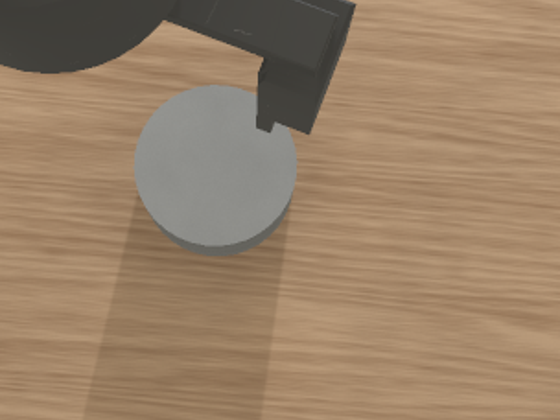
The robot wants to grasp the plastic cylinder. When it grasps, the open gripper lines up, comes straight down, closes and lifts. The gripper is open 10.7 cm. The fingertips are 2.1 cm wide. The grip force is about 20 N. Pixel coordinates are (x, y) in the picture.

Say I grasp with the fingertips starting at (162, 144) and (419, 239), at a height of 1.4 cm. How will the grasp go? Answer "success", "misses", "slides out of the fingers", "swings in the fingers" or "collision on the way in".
collision on the way in
